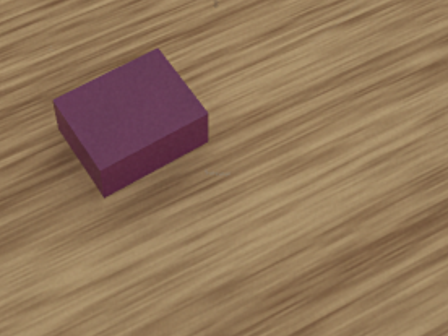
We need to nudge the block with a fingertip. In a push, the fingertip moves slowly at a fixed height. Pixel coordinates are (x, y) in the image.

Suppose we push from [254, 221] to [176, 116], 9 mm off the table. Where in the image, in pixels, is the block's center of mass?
[131, 121]

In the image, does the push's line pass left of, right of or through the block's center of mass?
Right of it

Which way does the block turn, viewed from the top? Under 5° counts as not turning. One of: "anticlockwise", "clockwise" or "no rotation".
anticlockwise
